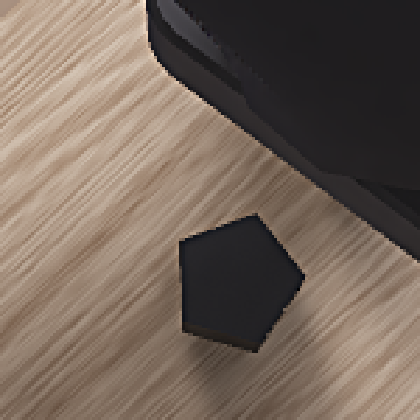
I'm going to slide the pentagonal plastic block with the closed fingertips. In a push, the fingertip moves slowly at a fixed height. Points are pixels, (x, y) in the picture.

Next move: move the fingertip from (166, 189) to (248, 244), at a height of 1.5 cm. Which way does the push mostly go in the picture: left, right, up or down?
right

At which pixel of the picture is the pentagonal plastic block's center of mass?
(235, 285)

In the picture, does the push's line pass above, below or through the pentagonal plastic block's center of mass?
Above it

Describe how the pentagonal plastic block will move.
It slides, and turns clockwise by about 35° (seen from above).
